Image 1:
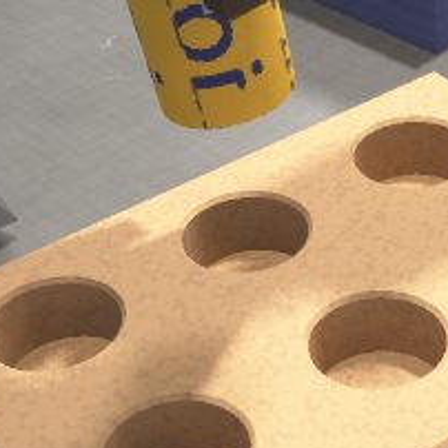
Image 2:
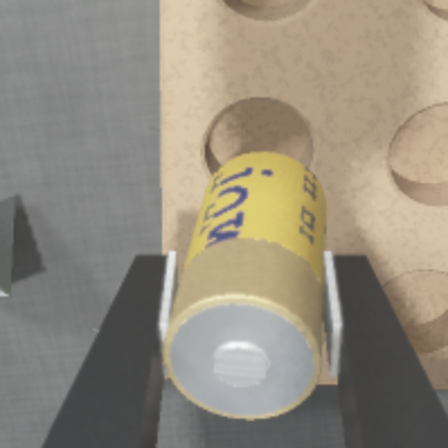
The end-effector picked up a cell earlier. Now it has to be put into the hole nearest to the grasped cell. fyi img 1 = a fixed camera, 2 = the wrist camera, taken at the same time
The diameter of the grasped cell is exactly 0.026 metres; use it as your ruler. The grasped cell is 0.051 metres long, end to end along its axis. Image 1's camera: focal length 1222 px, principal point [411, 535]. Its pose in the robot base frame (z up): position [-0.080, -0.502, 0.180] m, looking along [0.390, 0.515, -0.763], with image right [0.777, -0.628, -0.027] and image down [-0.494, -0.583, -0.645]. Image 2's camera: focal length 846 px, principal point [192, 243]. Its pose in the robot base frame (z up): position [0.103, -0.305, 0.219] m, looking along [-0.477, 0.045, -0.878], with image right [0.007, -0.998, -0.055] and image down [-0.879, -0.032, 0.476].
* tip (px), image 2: [264, 206]
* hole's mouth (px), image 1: [244, 230]
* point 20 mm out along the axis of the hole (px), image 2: [260, 187]
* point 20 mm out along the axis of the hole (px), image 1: [231, 145]
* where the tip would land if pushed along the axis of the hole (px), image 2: [262, 150]
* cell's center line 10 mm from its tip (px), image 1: [214, 43]
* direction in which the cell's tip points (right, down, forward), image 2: [0.15, -0.54, 0.83]
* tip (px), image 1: [228, 93]
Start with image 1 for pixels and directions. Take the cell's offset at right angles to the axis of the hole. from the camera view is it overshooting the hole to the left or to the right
to the right
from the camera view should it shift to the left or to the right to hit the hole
to the left
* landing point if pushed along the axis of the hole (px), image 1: [249, 230]
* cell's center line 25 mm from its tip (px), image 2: [254, 274]
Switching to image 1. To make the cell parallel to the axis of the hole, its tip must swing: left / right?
left
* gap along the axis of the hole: 31 mm
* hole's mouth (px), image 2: [259, 153]
